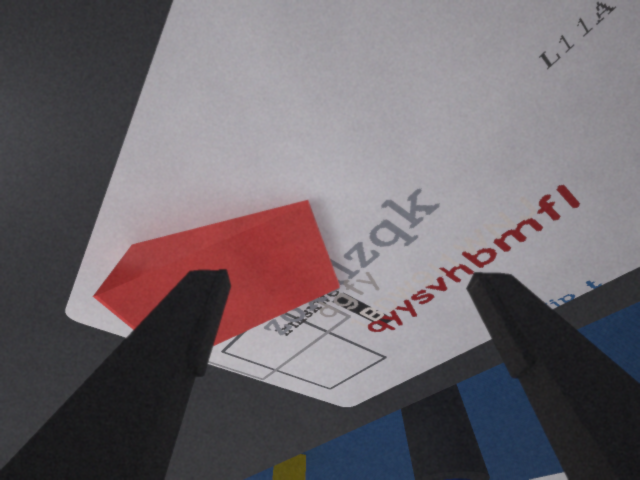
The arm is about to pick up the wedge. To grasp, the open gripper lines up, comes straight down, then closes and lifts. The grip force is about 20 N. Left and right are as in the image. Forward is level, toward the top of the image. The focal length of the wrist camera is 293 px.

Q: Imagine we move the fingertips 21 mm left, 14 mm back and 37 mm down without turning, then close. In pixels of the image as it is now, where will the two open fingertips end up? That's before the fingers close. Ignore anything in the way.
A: [205, 233] and [371, 235]

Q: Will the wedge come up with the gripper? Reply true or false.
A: false
